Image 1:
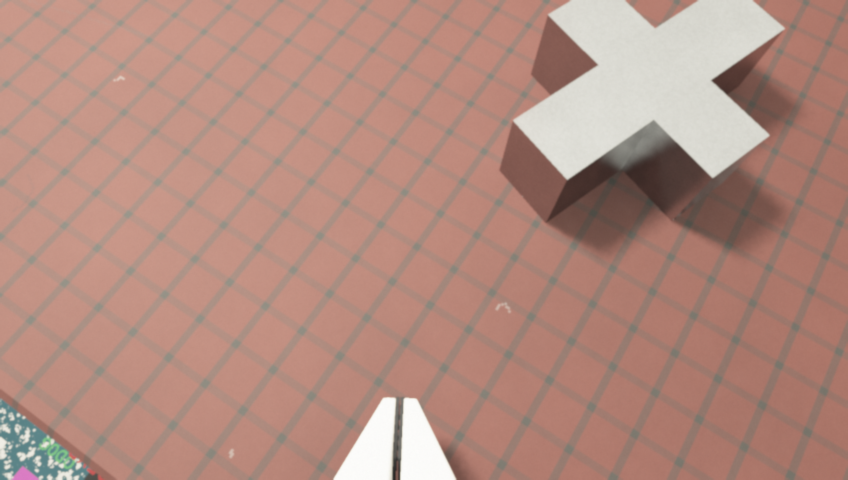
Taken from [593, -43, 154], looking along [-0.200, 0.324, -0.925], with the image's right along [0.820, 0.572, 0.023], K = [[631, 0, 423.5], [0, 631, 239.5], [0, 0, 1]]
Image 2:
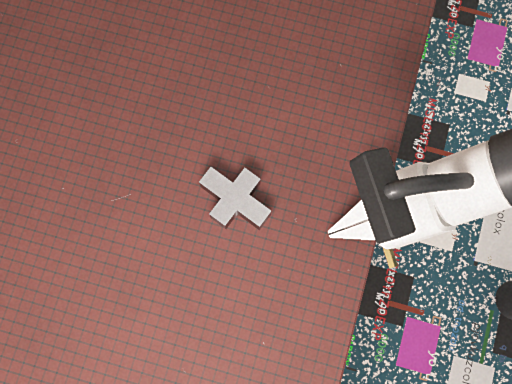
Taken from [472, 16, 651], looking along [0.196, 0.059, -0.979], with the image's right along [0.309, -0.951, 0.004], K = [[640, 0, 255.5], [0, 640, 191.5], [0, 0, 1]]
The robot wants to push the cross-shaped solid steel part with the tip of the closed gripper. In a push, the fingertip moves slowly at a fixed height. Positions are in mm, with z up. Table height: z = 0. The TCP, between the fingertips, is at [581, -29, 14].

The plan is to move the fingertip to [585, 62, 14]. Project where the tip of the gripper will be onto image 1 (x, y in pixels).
[616, 122]

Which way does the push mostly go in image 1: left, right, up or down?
up

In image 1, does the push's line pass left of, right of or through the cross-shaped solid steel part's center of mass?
Through it

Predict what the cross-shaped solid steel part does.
It slides along with almost no turn.
